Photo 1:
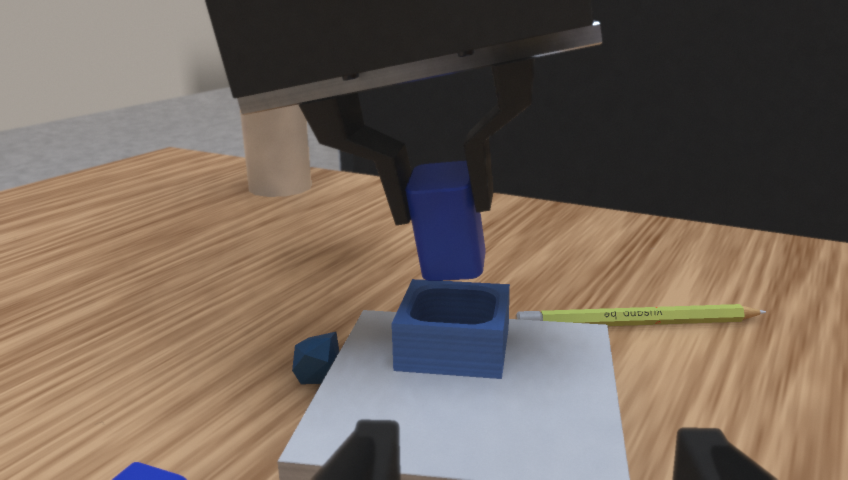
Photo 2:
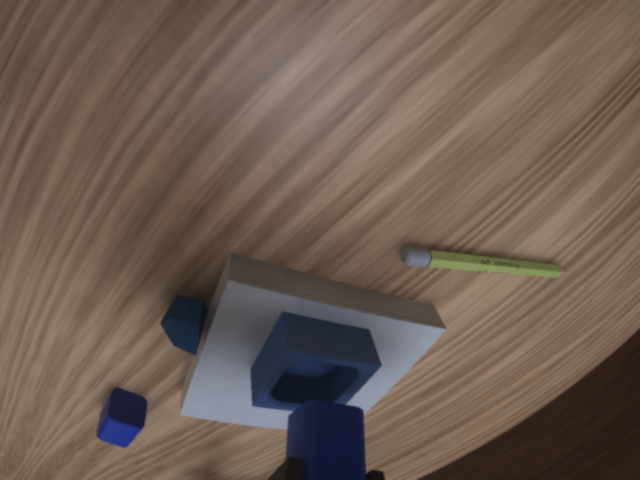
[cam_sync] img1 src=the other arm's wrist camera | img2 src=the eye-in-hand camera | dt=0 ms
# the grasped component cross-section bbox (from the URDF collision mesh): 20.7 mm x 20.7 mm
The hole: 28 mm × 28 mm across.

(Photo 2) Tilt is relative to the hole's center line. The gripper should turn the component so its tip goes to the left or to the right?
So the tip goes to the left.

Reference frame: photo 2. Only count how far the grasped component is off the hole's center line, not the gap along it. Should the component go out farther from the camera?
Yes

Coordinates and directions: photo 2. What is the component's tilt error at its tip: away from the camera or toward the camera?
The tip is off by 6° toward the camera.

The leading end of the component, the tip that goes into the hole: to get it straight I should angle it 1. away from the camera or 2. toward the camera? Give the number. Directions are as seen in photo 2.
1

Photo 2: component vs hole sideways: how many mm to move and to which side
1.8 mm, left
